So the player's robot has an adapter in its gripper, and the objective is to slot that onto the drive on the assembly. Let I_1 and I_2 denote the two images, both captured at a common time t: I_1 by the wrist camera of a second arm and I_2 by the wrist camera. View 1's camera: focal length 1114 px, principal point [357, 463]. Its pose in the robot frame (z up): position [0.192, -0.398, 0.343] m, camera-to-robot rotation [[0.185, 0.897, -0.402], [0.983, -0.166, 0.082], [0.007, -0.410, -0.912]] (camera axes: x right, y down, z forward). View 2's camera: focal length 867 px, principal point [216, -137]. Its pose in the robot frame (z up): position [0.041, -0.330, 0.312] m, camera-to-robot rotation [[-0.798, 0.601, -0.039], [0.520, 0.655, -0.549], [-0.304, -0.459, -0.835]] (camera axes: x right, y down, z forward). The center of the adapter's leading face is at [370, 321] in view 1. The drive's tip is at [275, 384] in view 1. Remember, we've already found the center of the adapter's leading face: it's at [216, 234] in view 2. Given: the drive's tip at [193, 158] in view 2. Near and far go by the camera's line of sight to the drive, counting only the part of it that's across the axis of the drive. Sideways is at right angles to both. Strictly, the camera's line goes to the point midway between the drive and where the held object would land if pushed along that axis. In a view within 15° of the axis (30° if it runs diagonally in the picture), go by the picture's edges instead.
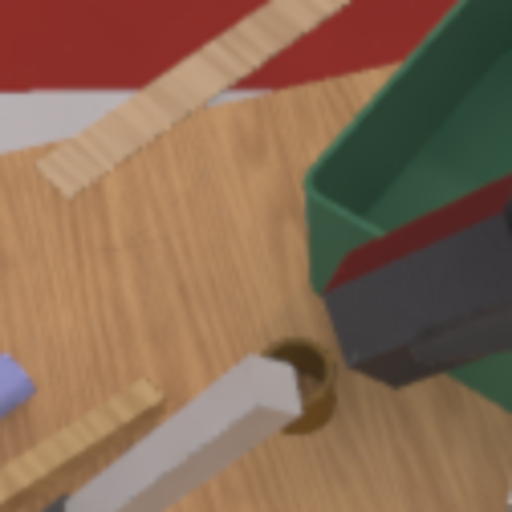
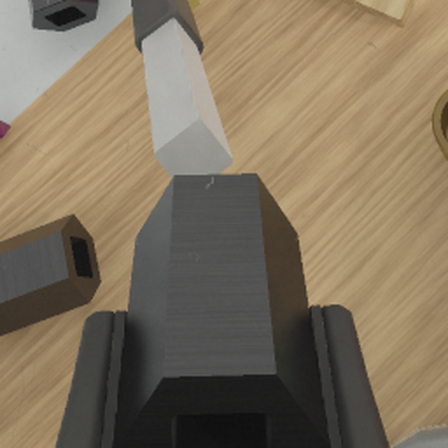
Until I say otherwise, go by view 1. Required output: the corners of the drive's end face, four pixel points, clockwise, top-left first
[248, 353], [293, 365], [302, 415], [256, 405]
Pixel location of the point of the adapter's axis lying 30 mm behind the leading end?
[490, 271]
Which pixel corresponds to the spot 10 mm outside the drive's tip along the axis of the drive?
[304, 363]
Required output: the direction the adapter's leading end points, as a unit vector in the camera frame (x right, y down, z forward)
[-0.74, 0.23, 0.64]
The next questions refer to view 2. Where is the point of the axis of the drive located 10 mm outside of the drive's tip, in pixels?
[198, 179]
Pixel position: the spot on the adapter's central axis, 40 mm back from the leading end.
[220, 430]
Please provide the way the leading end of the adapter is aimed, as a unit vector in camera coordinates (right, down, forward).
[-0.02, -0.26, 0.96]
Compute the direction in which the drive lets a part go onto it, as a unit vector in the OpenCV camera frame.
[-0.12, -0.09, 0.99]
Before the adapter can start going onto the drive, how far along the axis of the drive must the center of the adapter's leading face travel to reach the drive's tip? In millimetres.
28.6 mm
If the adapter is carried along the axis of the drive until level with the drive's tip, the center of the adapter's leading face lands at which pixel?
[200, 165]
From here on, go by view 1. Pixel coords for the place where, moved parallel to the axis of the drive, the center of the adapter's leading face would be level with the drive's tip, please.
[283, 386]
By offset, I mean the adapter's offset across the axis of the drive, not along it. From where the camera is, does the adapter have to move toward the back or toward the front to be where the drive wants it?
front
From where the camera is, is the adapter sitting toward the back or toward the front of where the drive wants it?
back
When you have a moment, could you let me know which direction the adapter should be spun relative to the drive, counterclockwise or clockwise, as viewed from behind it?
Counterclockwise
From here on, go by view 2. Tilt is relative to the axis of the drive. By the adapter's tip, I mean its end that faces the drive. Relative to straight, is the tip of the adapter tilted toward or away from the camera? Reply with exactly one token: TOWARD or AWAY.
TOWARD
